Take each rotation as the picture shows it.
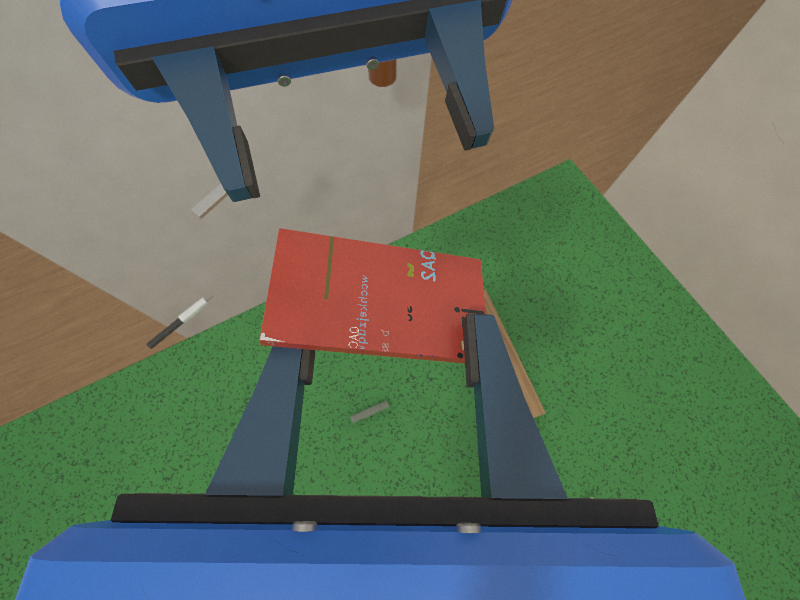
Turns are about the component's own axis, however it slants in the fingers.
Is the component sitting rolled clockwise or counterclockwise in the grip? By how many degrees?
clockwise, 14 deg
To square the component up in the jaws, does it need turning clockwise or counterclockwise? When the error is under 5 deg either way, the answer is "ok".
counterclockwise
